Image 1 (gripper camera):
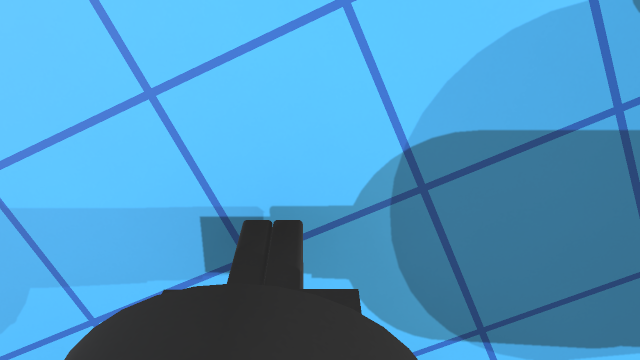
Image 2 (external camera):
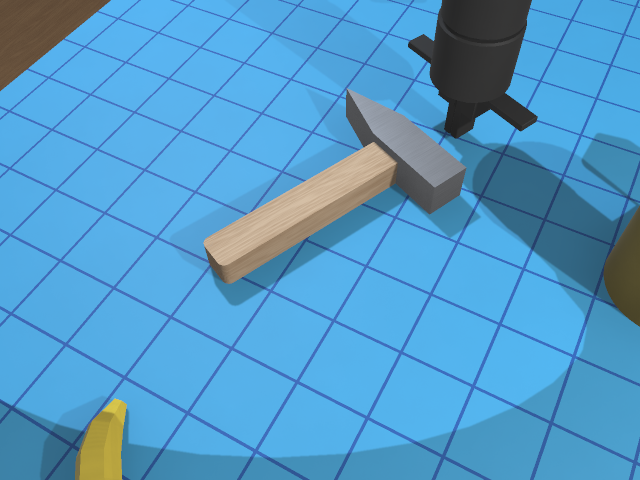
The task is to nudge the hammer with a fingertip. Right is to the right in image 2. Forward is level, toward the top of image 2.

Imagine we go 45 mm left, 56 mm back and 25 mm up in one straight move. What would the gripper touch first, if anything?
The hammer
